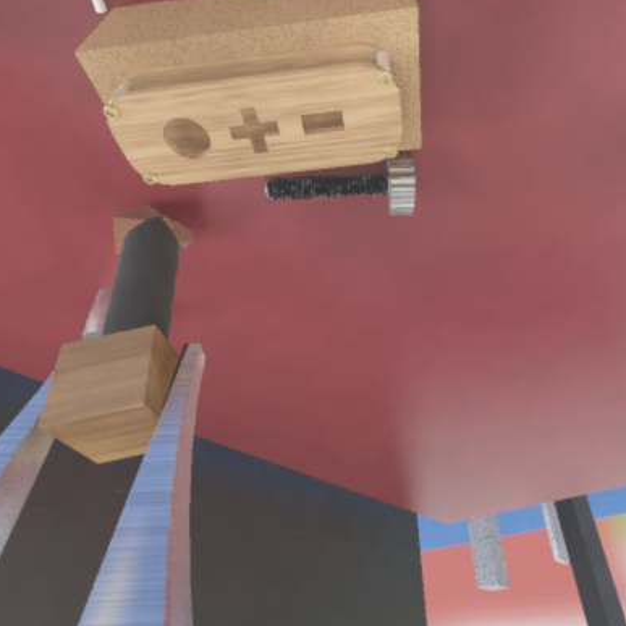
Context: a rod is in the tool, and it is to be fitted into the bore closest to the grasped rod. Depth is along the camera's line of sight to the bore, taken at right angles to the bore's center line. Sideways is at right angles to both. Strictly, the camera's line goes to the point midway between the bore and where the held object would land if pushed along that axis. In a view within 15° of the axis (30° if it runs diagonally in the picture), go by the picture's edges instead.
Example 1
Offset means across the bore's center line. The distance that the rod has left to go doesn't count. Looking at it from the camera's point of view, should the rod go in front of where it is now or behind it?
front

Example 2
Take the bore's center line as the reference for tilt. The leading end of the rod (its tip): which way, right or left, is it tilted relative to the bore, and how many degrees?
Left, 7°

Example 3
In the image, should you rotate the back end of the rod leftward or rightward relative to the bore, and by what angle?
Leftward, 7°

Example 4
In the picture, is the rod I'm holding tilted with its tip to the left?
Yes

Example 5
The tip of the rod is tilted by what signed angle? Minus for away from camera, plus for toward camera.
-5°

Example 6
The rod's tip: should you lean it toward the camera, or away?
toward
